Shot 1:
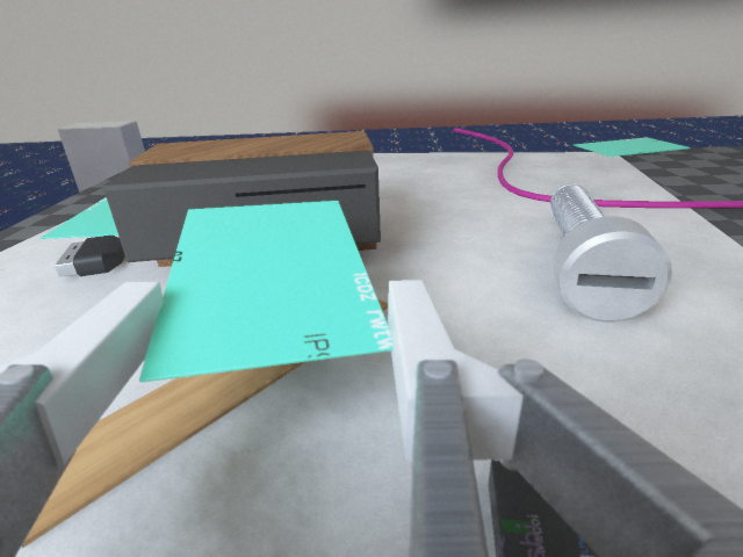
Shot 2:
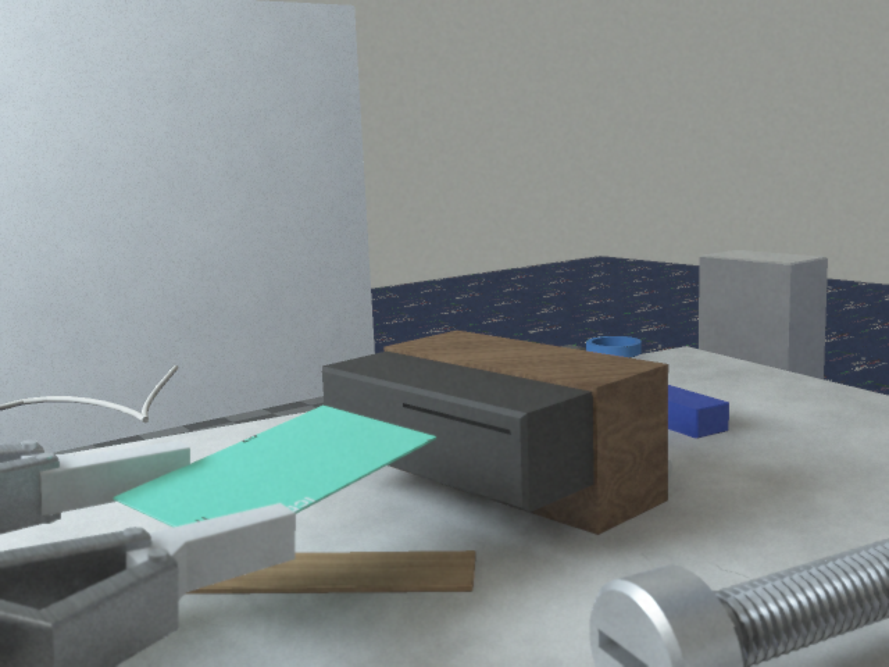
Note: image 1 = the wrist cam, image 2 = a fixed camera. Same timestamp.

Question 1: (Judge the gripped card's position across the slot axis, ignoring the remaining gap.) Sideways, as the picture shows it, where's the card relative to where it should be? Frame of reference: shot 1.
Too far left

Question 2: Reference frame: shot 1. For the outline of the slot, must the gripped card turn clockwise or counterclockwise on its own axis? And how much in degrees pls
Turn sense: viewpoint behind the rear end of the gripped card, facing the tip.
counterclockwise, 3°

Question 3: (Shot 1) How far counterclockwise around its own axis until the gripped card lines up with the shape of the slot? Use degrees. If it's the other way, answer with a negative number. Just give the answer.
3

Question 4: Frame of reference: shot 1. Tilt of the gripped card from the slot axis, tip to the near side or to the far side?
near side

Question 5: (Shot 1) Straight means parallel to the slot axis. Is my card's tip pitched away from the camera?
No.

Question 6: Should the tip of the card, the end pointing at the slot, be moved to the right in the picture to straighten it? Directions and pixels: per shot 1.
Yes
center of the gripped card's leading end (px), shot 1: (265, 205)
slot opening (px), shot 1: (301, 190)
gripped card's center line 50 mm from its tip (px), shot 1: (269, 276)
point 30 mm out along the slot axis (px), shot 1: (299, 214)
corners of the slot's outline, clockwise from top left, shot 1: (236, 193), (363, 184), (364, 188), (237, 197)
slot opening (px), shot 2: (453, 418)
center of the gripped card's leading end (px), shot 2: (377, 421)
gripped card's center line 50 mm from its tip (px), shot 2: (264, 475)
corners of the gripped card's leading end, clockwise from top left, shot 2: (326, 405), (433, 435), (433, 438), (326, 408)
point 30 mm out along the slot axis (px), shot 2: (389, 438)
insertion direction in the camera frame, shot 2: [0.72, -0.17, 0.67]
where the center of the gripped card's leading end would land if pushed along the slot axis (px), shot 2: (430, 405)
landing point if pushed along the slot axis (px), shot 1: (271, 187)

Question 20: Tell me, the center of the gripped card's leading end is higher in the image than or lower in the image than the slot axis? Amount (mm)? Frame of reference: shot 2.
higher, 6.7 mm

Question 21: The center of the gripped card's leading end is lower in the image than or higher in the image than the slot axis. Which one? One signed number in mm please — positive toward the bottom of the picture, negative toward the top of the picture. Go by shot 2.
-6.7
